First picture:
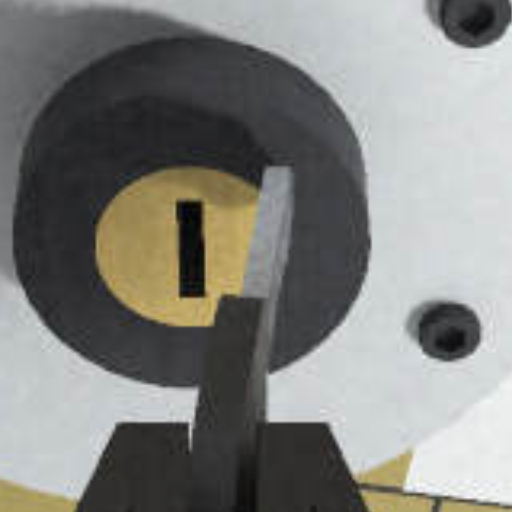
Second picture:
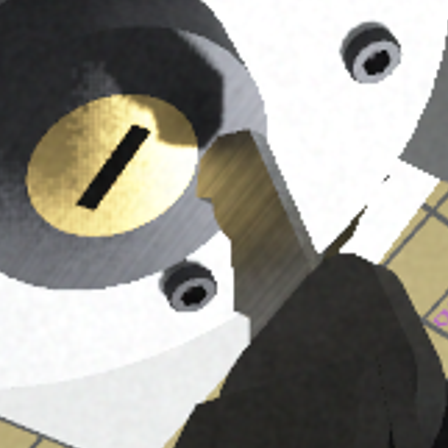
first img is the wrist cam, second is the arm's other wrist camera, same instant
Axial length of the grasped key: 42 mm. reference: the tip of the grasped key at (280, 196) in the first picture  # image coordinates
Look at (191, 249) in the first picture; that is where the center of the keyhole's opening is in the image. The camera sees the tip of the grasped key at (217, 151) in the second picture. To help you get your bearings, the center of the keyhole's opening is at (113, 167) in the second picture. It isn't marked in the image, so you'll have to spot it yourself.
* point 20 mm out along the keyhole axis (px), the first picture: (187, 414)
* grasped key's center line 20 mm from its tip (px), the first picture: (250, 360)
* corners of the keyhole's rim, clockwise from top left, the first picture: (175, 199), (202, 199), (205, 297), (180, 297)
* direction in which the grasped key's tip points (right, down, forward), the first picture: [0.14, -0.70, 0.70]
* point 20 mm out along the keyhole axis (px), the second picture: (189, 330)
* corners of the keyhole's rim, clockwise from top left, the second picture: (132, 122), (152, 130), (94, 210), (74, 204)
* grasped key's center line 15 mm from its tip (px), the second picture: (263, 261)
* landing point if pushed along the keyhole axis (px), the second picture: (212, 142)
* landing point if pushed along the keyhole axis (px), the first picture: (280, 187)
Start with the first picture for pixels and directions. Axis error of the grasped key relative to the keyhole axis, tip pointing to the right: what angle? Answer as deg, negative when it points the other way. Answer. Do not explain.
7
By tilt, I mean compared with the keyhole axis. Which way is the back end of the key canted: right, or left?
It's canted left.
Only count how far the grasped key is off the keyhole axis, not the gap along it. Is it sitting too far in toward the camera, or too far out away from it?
Too far in toward the camera
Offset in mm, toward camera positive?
6 mm
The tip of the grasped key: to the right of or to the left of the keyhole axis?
right
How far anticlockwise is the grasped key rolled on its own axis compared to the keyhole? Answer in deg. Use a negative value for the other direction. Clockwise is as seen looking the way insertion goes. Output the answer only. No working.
-1
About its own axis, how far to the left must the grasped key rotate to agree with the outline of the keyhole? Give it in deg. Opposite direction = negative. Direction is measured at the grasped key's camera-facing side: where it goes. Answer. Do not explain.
1
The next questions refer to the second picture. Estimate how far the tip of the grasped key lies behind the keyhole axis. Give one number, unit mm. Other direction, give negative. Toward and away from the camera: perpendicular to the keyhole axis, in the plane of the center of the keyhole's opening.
3
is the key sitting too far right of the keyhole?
yes
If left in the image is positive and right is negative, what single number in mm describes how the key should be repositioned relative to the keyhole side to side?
+9 mm
